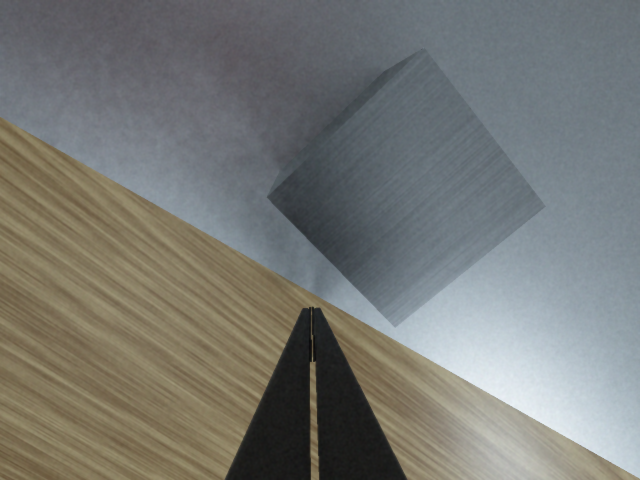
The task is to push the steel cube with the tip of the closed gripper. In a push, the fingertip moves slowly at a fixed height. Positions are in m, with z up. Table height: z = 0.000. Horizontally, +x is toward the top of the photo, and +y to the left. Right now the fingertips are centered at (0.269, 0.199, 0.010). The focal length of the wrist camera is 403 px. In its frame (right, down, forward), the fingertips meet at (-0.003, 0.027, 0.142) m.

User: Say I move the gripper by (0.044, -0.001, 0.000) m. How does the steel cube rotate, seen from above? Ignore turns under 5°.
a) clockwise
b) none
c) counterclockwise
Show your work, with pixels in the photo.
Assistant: The push goes from (311, 317) to (314, 193).
In the photo, it goes mostly up.
The center of mass is at (388, 185). Projected to the push's height, it's at (380, 178).
The push's line passes left of the center of mass.
Pushing up, left of the center of mass, turns it clockwise.
Answer: a

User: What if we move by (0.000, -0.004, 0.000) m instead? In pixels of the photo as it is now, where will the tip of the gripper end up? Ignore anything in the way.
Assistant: (322, 317)
